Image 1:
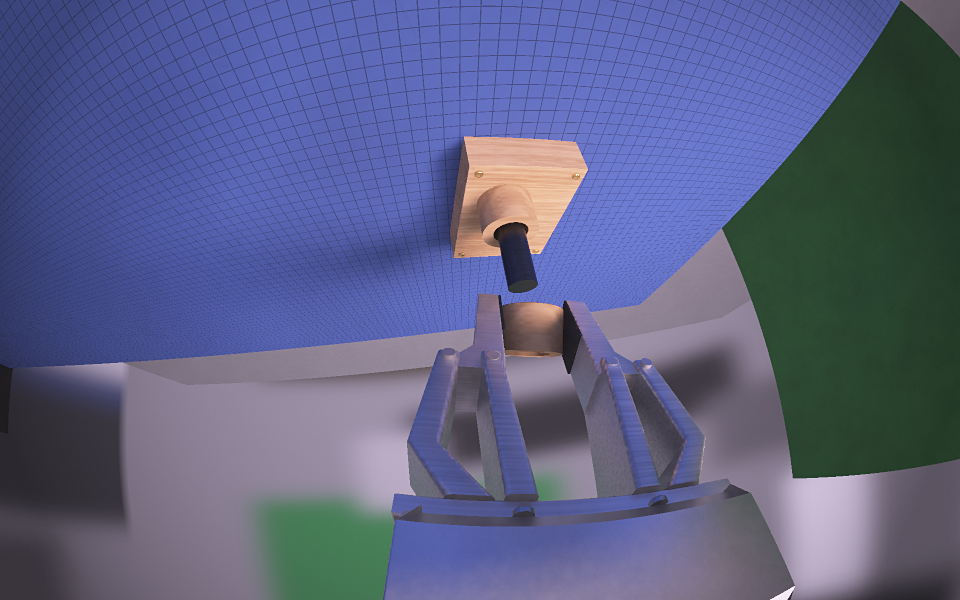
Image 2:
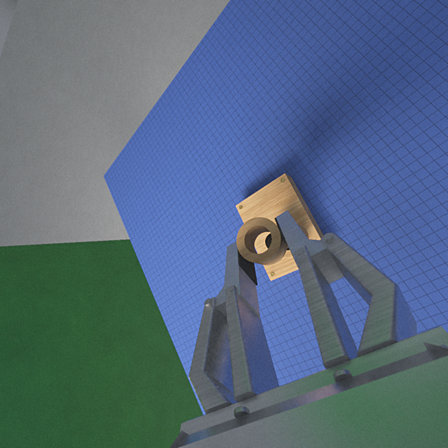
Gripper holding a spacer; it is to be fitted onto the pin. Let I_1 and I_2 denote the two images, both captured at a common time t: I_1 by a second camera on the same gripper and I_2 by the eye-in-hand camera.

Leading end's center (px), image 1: [531, 309]
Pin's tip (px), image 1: [523, 286]
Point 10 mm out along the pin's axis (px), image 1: [527, 305]
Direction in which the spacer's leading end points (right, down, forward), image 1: [0.07, -0.97, 0.25]
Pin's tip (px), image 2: [273, 241]
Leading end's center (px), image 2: [266, 244]
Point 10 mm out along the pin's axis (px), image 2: [269, 242]
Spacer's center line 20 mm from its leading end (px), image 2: [258, 239]
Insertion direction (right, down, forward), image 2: [0.52, -0.01, 0.85]
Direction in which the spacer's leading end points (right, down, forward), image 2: [0.43, 0.23, 0.87]
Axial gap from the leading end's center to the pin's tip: 12.7 mm
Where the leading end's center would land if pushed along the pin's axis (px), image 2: [272, 243]
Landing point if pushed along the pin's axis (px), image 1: [526, 286]

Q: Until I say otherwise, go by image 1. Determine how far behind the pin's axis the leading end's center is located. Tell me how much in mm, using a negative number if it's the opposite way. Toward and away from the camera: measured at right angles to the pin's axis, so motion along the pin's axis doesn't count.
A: -0.1

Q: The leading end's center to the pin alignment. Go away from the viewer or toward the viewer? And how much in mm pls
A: Away, 0.1 mm

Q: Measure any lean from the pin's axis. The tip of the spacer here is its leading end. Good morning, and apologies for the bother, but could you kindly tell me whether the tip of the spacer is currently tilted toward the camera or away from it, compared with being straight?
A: Toward

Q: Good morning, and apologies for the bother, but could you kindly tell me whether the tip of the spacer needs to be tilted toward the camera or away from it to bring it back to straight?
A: Away

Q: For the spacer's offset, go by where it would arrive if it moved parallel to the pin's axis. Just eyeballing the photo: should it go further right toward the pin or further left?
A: It should go further left.

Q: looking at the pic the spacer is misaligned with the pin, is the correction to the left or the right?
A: to the left
